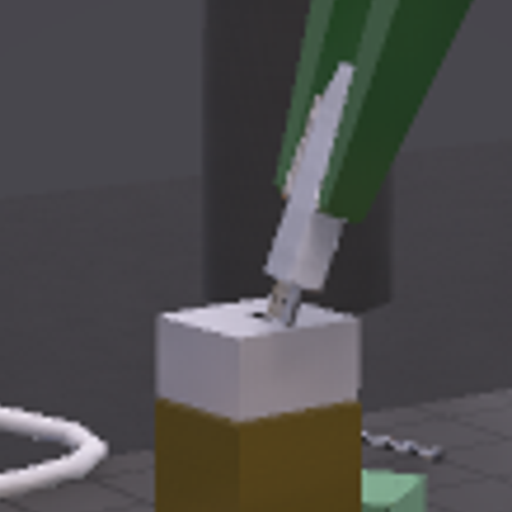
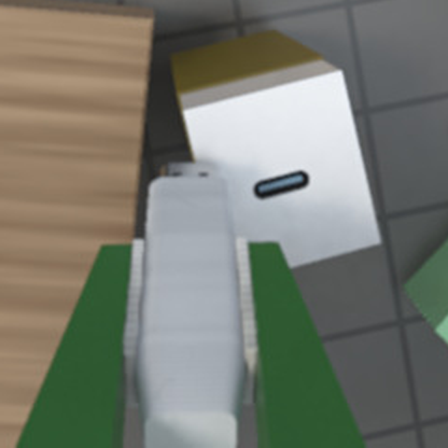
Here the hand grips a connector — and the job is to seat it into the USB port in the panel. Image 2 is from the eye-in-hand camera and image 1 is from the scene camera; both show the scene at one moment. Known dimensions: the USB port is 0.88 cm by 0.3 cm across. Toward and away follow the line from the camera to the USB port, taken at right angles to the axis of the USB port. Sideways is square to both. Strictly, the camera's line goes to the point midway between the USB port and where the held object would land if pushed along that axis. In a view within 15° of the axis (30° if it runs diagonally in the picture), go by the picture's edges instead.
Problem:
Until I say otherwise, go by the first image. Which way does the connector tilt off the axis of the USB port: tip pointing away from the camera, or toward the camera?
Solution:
Toward
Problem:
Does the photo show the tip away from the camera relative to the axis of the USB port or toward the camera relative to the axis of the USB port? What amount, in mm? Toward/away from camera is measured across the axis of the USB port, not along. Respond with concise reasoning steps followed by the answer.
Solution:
The first image: tip at (279,320), USB port at (263,316)
The second image: tip at (190,169), USB port at (281,184)
Let g be the gap along the axis, d the offset away from the first image's camera, and s the offset to the right in the first image
s ≈ 2.7 mm
In the first image it looks -0.8 mm out along the axis: 0.98 g + 0.21 d = -0.8
In the second image it looks -8.4 mm out along the axis: 0.29 g + 0.77 d + 0.56 s = -8.4
Solving: g = 2.1 mm, d = -13.7 mm
So: 13.7 mm toward
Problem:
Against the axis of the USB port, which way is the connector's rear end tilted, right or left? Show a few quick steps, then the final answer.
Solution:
Tip at (279,320)
10 mm back along its center line: (297,266)
If it were straight, that would be at (279,264)
The difference has a component of 18.5 px right
At about 5.74 px/mm, that's 18.5 / 5.74 = 3.2 mm
Its rear end leans asin(3.2 / 10) = 19° that way, so its tip points left
So: Right
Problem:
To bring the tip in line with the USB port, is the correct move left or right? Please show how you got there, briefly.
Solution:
Tip at (279,320), USB port at (263,316)
Gap along the axis ≈ 2.2 mm
Pushed straight in, it lands at (279,333)
Its miss has a component of 15.4 px right
Scale that way ≈ 5.65 px/mm
Offset = 15.4 / 5.65 = 2.7 mm
So: Left
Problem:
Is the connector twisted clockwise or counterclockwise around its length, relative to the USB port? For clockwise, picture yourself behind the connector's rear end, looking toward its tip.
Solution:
Clockwise
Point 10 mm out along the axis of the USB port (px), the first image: (263,261)
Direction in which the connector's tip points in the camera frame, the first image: [-0.32, 0.94, 0.14]
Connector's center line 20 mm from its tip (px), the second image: (190,260)
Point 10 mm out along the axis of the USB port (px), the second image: (292,203)
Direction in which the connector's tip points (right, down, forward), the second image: [-0.06, -0.38, 0.92]
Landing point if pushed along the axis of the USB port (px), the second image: (189,165)
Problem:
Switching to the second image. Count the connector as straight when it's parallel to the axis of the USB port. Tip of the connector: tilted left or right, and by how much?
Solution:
Right by 9°
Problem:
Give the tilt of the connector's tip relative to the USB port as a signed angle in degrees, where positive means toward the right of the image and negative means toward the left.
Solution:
+9°
